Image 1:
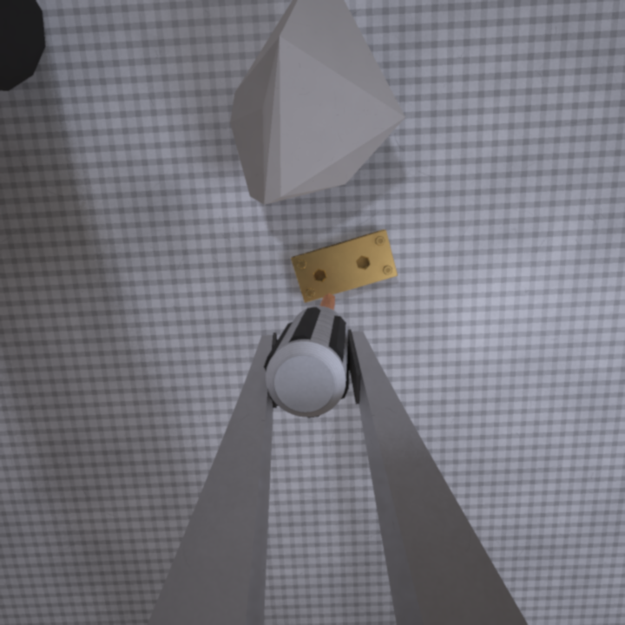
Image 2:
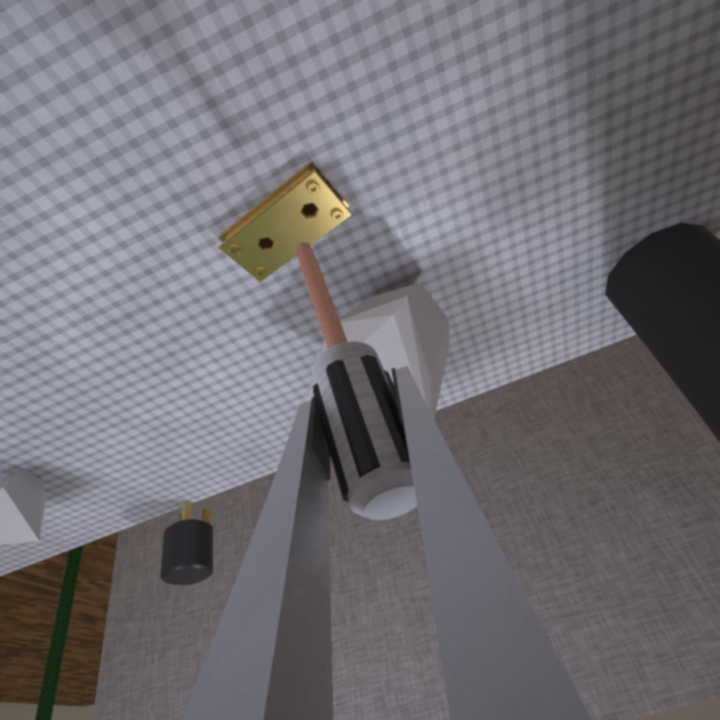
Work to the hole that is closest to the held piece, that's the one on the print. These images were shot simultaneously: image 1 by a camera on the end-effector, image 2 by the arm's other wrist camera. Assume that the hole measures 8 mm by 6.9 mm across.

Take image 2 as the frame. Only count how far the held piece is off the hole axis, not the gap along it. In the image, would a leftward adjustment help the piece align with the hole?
No

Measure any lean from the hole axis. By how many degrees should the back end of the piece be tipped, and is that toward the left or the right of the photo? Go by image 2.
5°, toward the left.

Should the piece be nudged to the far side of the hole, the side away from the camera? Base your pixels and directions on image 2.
Yes

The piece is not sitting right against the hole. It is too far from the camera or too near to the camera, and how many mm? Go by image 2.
Too near to the camera, by 7 mm.

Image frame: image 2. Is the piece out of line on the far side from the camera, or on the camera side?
On the camera side, 7 mm.

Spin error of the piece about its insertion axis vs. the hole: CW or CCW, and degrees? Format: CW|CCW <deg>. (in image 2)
CW 14

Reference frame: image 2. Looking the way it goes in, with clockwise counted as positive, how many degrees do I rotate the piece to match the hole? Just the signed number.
-14

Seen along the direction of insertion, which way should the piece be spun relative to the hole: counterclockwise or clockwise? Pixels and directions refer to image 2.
It should be spun counterclockwise.
